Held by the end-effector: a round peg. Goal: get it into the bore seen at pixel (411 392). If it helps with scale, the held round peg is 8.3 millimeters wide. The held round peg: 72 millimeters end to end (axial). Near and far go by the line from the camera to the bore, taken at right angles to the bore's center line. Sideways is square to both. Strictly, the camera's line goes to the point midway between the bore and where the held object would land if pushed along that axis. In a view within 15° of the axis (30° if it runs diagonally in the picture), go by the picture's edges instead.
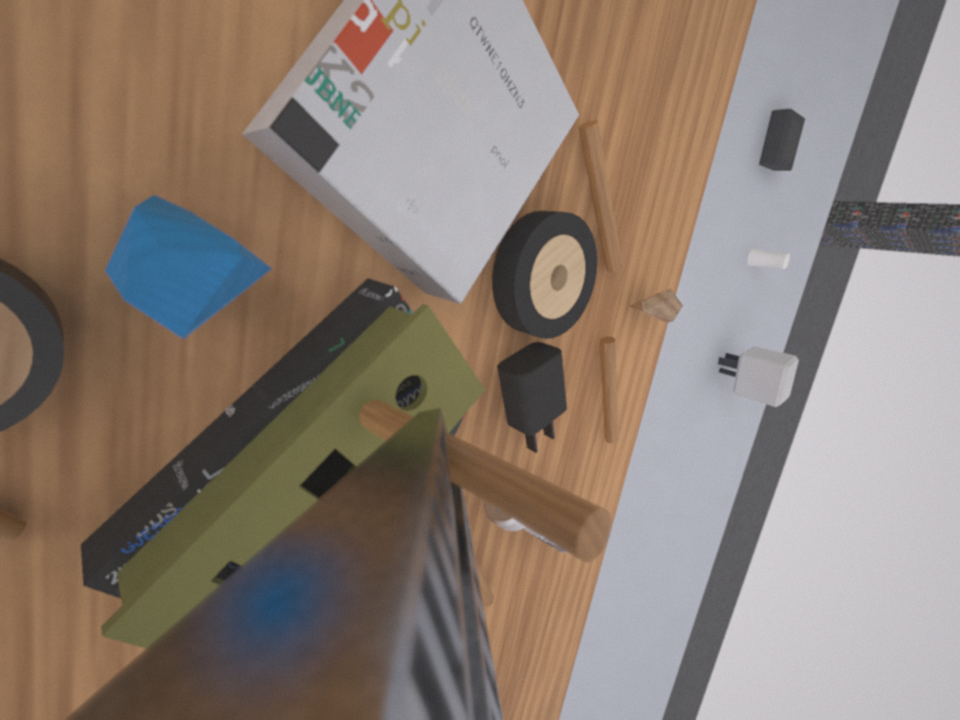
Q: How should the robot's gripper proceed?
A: Swing the round peg's rear end 4° down in the image and 6° farther from the camera, pivoting on its leading end. Move the round peg 10.7 mm up in the image and 9.1 mm farther from the camera. Then slide it straight in.
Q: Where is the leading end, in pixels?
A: (374, 414)
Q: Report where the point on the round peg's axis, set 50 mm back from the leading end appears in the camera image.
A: (497, 482)
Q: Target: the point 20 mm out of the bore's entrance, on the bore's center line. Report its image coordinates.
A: (453, 417)
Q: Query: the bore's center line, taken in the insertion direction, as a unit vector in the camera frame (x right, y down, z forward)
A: [-0.65, -0.27, 0.71]
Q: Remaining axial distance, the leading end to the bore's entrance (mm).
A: 3.1 mm
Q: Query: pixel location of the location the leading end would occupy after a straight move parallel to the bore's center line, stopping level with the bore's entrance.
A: (368, 410)
